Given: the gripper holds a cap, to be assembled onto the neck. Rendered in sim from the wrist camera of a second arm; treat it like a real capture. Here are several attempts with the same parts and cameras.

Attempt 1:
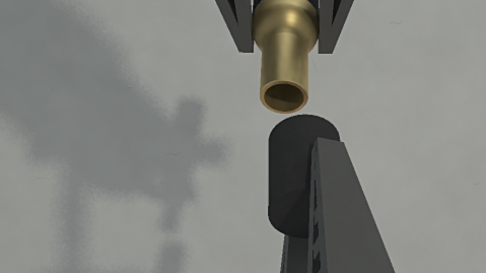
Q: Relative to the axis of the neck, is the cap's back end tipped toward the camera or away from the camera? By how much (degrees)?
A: 9.5° toward
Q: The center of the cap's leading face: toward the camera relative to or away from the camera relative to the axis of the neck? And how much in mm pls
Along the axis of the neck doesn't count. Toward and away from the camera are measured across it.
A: 2 mm away
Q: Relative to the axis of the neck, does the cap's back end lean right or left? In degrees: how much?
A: 2.0° right

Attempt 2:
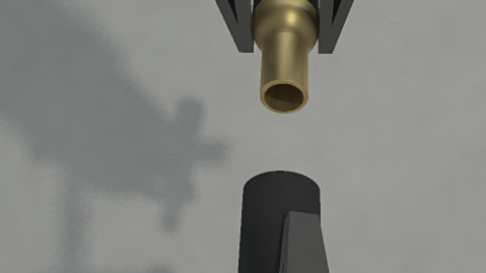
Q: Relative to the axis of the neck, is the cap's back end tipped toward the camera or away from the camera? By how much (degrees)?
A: 0.0°
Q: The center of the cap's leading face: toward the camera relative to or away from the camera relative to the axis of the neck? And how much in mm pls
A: 0 mm
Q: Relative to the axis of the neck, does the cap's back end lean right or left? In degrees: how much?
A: 0.0°

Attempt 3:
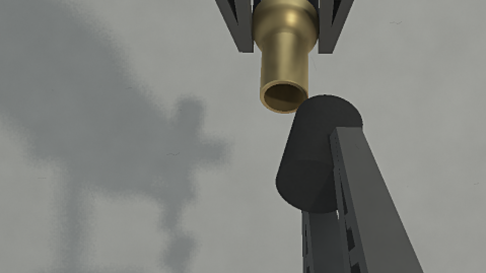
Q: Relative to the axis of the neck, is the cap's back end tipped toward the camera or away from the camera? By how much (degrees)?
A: 10.7° toward
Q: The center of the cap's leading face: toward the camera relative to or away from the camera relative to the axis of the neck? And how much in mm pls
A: 3 mm away
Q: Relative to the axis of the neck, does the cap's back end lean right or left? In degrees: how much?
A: 10.6° left
